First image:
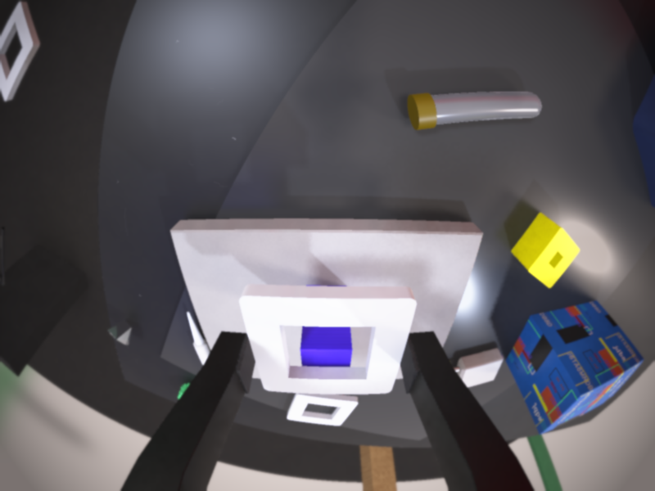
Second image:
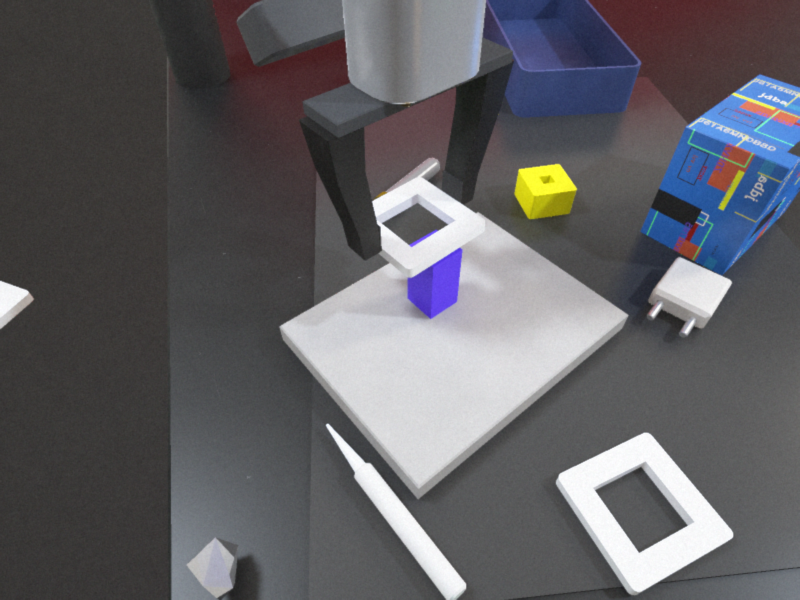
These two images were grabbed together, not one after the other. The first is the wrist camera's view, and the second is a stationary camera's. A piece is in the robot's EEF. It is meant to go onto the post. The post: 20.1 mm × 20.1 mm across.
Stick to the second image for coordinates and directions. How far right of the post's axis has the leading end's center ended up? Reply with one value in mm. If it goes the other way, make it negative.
-10.8
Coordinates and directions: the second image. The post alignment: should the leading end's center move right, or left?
Right
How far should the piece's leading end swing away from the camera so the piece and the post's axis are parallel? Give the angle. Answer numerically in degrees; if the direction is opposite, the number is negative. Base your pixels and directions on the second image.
-1
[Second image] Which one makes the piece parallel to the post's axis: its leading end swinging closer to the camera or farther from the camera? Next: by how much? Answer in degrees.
Closer, 1°
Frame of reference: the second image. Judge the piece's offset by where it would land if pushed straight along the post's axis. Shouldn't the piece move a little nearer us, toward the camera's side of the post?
Yes
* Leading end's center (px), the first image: (327, 342)
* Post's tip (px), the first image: (326, 364)
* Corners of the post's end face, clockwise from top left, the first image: (300, 349), (352, 349), (349, 377), (302, 377)
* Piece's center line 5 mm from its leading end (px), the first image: (327, 353)
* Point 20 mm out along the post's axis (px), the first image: (325, 407)
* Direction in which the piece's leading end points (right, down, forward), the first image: [0.02, -0.49, 0.87]
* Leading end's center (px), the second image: (414, 228)
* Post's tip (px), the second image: (434, 247)
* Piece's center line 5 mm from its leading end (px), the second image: (414, 220)
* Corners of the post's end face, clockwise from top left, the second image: (407, 246), (436, 229), (462, 249), (433, 267)
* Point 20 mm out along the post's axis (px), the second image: (436, 217)
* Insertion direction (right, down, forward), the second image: [0.01, 0.66, 0.75]
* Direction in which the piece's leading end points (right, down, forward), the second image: [0.04, 0.66, 0.75]
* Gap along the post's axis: 2.0 mm
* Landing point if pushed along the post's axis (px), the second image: (414, 231)
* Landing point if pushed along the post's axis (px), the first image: (327, 338)
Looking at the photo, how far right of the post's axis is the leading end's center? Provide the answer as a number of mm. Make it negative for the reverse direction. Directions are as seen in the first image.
0.6
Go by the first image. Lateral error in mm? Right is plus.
0.6 mm
